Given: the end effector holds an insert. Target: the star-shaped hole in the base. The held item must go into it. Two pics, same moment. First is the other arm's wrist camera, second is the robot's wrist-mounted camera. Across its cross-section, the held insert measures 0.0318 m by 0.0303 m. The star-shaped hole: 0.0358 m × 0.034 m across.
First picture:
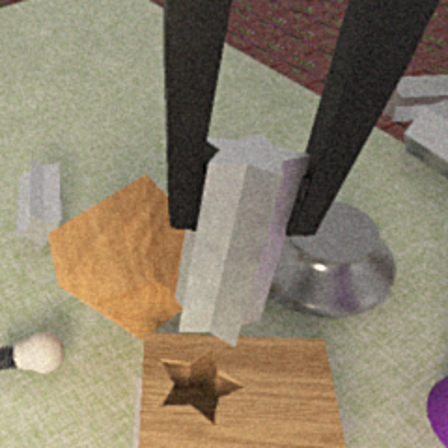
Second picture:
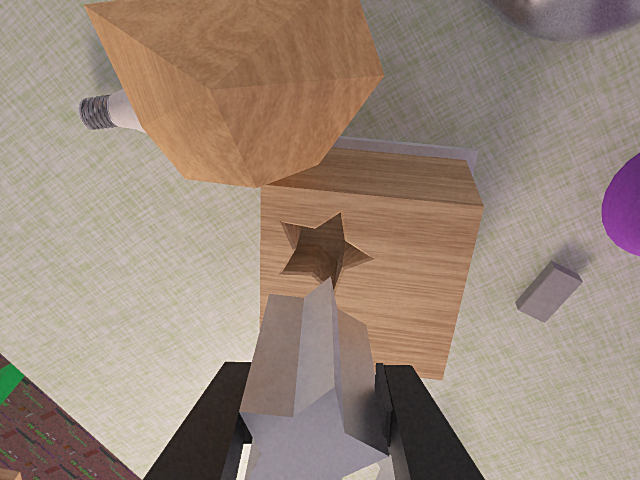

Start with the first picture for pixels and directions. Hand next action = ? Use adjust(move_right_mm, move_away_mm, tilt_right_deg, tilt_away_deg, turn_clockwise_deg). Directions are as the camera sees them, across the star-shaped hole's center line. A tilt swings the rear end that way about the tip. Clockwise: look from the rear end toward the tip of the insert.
adjust(-1.5, -1.2, -3, -13, 3)
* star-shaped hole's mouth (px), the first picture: (198, 383)
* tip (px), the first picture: (213, 316)
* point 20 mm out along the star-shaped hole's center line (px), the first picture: (202, 357)
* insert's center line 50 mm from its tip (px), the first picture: (244, 185)
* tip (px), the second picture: (312, 323)
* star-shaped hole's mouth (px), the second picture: (321, 253)
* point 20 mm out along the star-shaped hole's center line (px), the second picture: (316, 281)
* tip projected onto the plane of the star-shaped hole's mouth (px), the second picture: (326, 251)
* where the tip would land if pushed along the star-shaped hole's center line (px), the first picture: (202, 381)
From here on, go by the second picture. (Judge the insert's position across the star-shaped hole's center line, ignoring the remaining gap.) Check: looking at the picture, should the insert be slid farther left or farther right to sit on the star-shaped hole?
Farther left
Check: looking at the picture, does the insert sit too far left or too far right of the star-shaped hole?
Too far right
